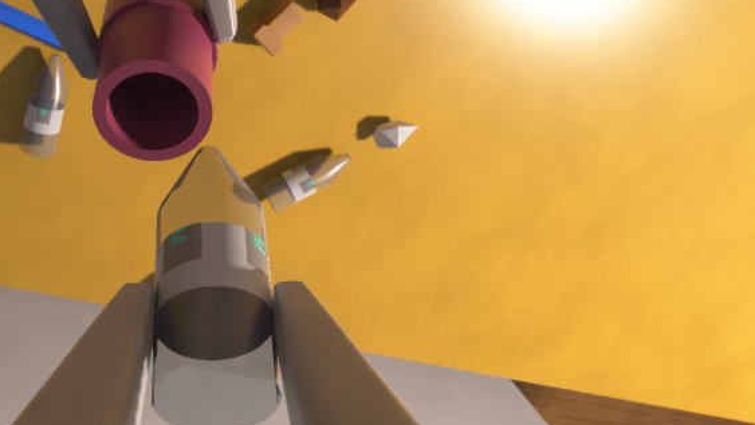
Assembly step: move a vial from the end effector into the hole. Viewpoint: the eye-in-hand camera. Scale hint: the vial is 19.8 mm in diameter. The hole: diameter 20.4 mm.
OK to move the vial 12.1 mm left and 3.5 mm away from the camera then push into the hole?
Not yet. Tilt the vial's rear end 5.6° towards the camera, pivoting on its tip. Then make that move, and slide it straight in.
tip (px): (208, 155)
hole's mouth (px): (152, 112)
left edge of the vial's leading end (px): (196, 154)
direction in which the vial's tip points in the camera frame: [-0.03, -0.69, 0.72]
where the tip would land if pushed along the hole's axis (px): (208, 101)
